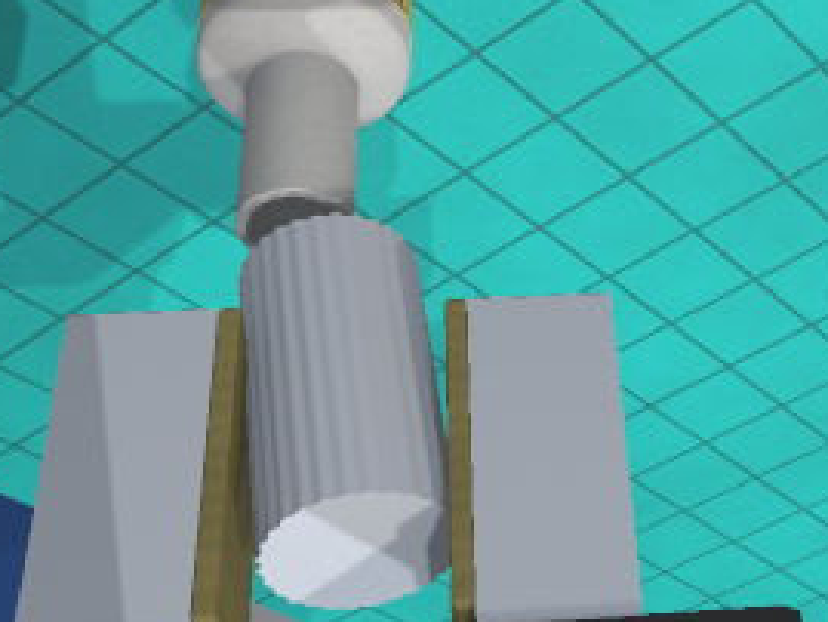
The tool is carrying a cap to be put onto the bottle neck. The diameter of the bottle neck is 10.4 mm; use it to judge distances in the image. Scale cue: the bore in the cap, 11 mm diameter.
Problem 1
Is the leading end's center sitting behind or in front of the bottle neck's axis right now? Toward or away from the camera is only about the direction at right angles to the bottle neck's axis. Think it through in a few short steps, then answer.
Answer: Leading end at (328,276), bottle neck at (295,228)
Gap along the axis ≈ 4.7 mm
Pushed straight on, it lands at (330,235)
Its miss has a component of 4.8 px away from the viewer
Scale that way ≈ 7.22 px/mm
Offset = 4.8 / 7.22 = 0.7 mm
=> behind

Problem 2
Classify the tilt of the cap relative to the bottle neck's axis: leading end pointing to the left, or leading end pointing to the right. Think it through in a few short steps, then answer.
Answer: Leading end at (328,276)
20 mm back along its center line: (350,459)
If it were straight, that would be at (321,473)
The difference has a component of 28.3 px to the right
At about 12.83 px/mm, that's 28.3 / 12.83 = 2.2 mm
Its back end leans asin(2.2 / 20) = 6° that way, so its leading end points to the left
=> left

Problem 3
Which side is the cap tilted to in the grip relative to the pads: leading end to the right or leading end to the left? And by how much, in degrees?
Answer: 7° left

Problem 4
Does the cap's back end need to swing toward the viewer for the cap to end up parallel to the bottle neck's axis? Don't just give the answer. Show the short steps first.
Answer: If it were straight, the cap would be seen about 52° from end-on
It's seen about 47° from end-on
Its back end leans 52 - 47 = 5° toward the viewer, so its leading end points away from the viewer
=> no

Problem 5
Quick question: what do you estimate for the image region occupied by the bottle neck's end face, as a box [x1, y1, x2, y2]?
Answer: [235, 189, 354, 265]

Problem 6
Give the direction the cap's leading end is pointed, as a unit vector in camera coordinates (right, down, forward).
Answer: [-0.22, -0.69, 0.69]

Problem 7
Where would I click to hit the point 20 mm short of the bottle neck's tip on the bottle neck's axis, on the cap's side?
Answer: (284,418)

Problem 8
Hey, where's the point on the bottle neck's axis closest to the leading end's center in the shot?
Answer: (292,270)
